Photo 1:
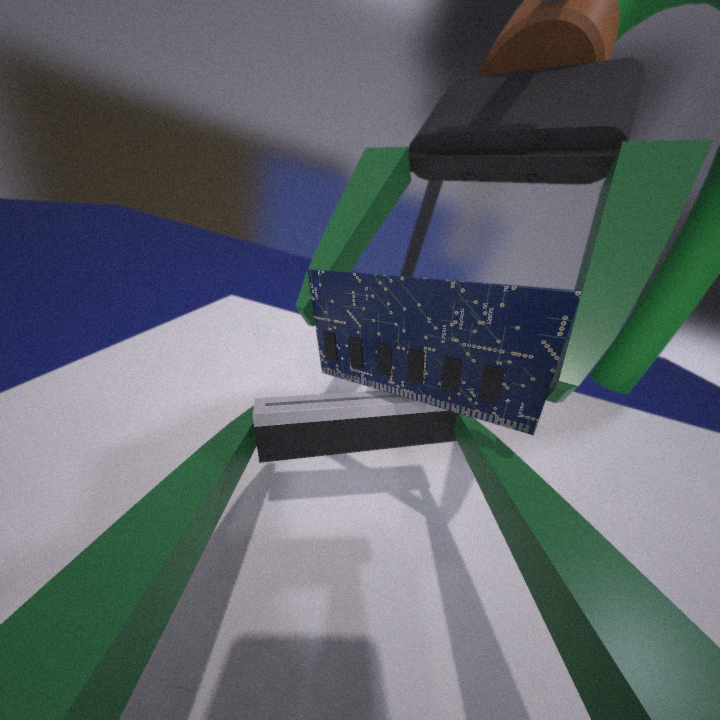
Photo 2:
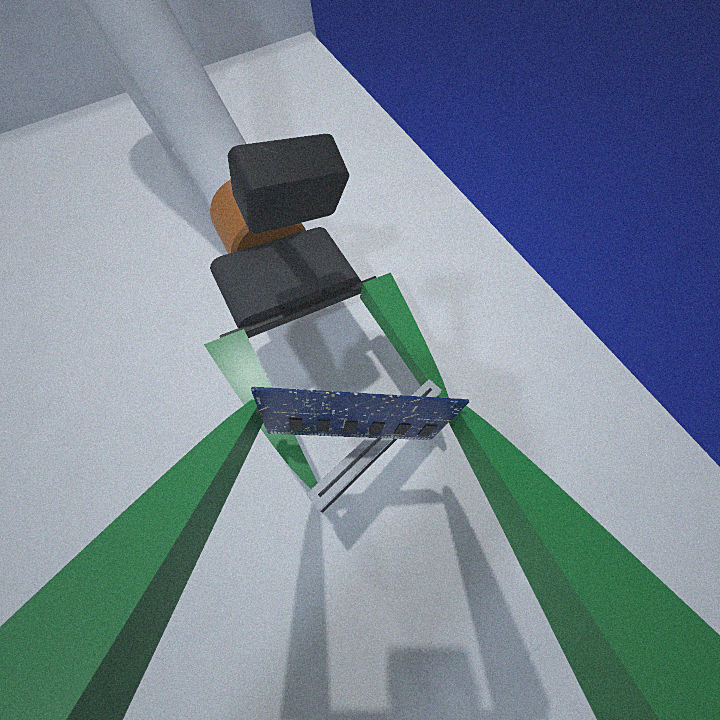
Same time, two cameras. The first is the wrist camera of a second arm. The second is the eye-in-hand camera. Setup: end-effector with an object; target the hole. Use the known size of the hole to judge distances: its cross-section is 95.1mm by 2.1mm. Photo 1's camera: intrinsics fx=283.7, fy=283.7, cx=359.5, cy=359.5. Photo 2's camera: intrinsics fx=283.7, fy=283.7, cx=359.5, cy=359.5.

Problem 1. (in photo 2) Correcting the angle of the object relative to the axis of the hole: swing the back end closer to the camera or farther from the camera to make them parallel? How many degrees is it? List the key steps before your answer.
If it were straight, the object would be seen about 15° from end-on
It's seen about 20° from end-on
Its back end leans 20 - 15 = 5° farther from the camera, so its leading end points closer to the camera
=> 5 deg closer

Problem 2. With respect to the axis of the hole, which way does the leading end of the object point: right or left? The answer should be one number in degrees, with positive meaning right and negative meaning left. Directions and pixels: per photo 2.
-4

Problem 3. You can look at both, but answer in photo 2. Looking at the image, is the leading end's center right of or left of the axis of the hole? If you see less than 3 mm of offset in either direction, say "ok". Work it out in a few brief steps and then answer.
Leading end at (351,435), hole at (380,436)
Gap along the axis ≈ 6.6 mm
Pushed straight in, it lands at (351,438)
Its miss has a component of 28.2 px left
Scale that way ≈ 1.67 px/mm
Offset = 28.2 / 1.67 = 16.9 mm
=> Left

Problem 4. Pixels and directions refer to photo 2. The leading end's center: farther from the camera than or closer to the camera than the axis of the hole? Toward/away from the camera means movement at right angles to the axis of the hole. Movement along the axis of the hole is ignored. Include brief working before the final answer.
Photo 2: leading end at (351,435), hole at (380,436)
Photo 1: leading end at (409,397), hole at (371,397)
Let g be the gap along the axis, d the offset away from photo 2's camera, and s the offset to the right in photo 2
s ≈ -16.9 mm
In photo 2 it looks -5.9 mm out along the axis: 0.28 g + 0.95 d + 0.17 s = -5.9
In photo 1 it looks 1.7 mm out along the axis: 0.81 g - 0.46 d + 0.36 s = 1.7
Solving: g = 6.7 mm, d = -5.2 mm
=> Closer

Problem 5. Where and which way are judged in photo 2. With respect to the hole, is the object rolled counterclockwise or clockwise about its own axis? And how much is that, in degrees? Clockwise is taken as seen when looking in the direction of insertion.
43 deg clockwise

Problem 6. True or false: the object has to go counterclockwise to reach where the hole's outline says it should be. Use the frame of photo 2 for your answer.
True.

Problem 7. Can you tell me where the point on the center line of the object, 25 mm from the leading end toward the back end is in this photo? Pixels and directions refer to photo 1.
(411,346)

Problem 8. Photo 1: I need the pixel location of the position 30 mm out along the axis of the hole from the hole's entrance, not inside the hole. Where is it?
(377,339)

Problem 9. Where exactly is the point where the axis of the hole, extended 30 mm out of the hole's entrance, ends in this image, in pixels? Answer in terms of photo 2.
(386,421)

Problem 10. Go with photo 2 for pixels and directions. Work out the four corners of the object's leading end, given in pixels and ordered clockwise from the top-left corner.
(272,431), (426,437), (426,440), (271,433)

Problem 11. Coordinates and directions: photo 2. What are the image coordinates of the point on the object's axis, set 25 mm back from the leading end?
(357,418)

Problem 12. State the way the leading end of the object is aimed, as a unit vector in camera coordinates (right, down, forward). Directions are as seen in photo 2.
[-0.13, 0.56, 0.82]

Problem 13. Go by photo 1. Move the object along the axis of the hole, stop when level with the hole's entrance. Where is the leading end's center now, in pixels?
(407,409)
